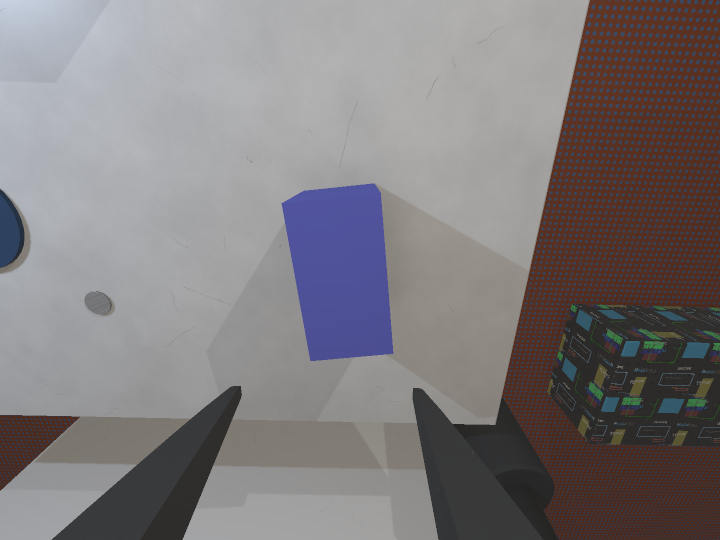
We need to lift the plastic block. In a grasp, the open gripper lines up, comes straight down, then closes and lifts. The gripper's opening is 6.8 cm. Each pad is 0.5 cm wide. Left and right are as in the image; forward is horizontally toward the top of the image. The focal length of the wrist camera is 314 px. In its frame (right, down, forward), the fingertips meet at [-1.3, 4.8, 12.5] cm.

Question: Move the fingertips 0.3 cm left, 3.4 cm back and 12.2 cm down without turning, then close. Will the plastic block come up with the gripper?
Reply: No.

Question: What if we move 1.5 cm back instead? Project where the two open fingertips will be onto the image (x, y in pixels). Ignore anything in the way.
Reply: [246, 420] and [410, 422]

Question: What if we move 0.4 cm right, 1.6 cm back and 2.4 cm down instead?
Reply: [270, 383] and [411, 384]

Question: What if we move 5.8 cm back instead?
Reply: [257, 494] and [405, 495]

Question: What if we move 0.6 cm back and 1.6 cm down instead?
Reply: [254, 376] and [405, 378]

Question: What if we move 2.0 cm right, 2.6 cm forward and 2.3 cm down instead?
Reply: [297, 306] and [452, 308]

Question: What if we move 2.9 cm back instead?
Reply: [249, 445] and [408, 447]

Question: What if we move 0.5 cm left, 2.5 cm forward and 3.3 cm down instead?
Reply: [249, 298] and [394, 300]

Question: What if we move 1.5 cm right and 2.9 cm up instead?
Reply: [258, 453] and [476, 456]
